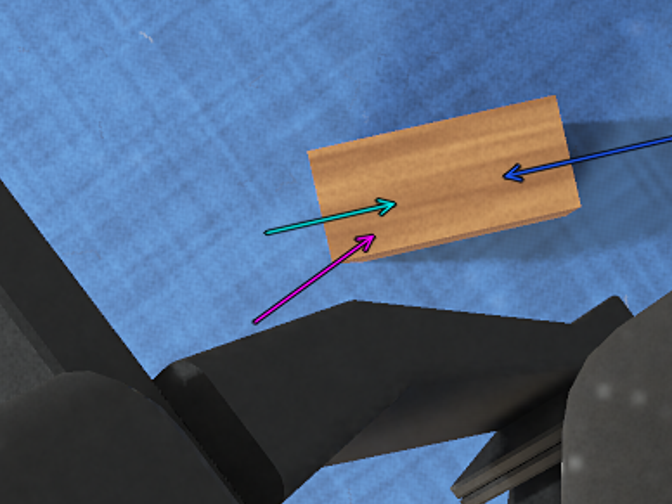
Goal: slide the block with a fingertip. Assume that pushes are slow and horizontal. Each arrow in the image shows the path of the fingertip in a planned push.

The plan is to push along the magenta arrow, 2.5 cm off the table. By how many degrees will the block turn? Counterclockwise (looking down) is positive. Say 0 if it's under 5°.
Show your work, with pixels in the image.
The push goes from [255, 322] to [372, 236].
In the image, it goes mostly right.
The center of mass is at [448, 186].
The push's line passes through the center of mass.
Pushing right, through the center of mass, slides it with almost no turn.
Answer: 0
